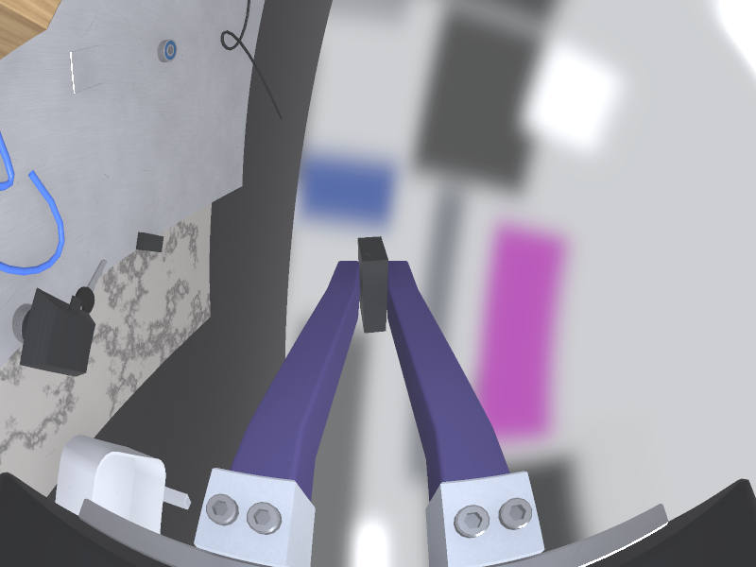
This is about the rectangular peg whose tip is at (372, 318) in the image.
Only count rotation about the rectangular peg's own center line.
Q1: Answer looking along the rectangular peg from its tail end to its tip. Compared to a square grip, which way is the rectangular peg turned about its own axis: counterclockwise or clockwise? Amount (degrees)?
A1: 8.3° counterclockwise

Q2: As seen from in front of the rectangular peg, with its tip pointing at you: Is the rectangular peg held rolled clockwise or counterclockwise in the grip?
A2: clockwise
